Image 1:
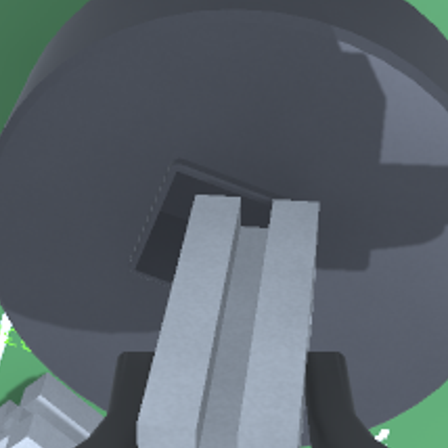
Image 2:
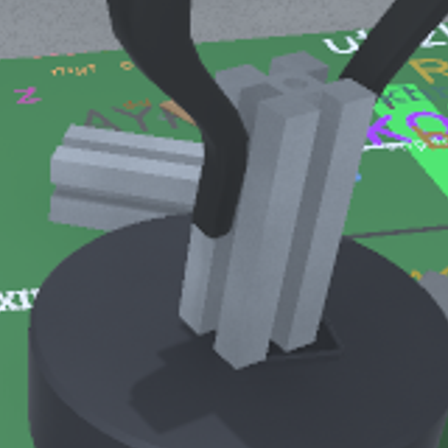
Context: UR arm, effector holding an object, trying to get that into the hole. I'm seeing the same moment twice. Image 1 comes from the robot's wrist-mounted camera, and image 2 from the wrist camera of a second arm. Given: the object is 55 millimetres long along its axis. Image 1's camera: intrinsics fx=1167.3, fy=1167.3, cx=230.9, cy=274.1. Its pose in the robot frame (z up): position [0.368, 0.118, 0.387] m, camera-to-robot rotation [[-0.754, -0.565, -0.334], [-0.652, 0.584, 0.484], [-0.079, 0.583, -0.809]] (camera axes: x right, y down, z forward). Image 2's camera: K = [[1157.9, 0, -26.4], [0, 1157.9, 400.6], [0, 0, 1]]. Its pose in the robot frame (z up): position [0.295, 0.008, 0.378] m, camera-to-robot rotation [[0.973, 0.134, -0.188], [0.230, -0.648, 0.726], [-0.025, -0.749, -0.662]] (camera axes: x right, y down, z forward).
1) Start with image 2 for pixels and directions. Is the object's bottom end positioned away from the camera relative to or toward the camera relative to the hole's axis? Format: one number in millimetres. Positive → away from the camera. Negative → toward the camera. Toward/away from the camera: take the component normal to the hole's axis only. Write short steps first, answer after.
Image 2: leading end at (245, 328), hole at (272, 321)
Image 1: leading end at (256, 249), hole at (215, 244)
Let g be the gap along the axis, d the offset away from image 2's camera, and s the offset to the right in image 2
s ≈ -5.2 mm
In image 2 it looks -2.3 mm out along the axis: 0.8 g + 0.6 d + 0.01 s = -2.3
In image 1 it looks 6.8 mm across the axis (right is positive): -0.59 d - 0.81 s = 6.8
Solving: g = 0.5 mm, d = -4.4 mm
=> -4.4
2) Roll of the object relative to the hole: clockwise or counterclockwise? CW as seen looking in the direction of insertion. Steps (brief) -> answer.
Across its leading end, its midline runs from (206, 341) to (283, 315)
Matched to the hole, that would run from (198, 331) to (291, 325)
So it's rolled about 21° counterclockwise
=> Counterclockwise
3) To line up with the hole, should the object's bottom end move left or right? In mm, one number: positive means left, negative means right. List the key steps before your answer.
Leading end at (245, 328), hole at (272, 321)
Gap along the axis ≈ 0.5 mm
Pushed straight in, it lands at (245, 330)
Its miss has a component of 25.4 px left
Scale that way ≈ 4.88 px/mm
Offset = 25.4 / 4.88 = 5.2 mm
=> -5.2
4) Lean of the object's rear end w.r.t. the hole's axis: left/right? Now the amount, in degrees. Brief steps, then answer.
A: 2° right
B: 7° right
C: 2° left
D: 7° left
Leading end at (245, 328)
50 mm back along its center line: (289, 109)
If it were straight, that would be at (281, 109)
The difference has a component of 8.1 px right
At about 5.68 px/mm, that's 8.1 / 5.68 = 1.4 mm
Its rear end leans asin(1.4 / 50) = 2° that way, so its leading end points left
=> A
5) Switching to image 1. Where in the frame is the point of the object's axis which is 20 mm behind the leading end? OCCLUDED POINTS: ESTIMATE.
(244, 322)
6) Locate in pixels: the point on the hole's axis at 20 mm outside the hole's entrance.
(203, 317)
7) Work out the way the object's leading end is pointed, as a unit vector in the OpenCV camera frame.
[0.11, -0.57, 0.81]
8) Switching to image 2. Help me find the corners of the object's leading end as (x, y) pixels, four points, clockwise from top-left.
(178, 315), (254, 290), (314, 341), (235, 369)
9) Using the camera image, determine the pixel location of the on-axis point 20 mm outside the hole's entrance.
(287, 242)
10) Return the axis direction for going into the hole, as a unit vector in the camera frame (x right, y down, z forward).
[0.02, 0.75, 0.66]
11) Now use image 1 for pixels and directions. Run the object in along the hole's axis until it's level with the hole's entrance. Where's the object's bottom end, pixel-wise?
(256, 247)
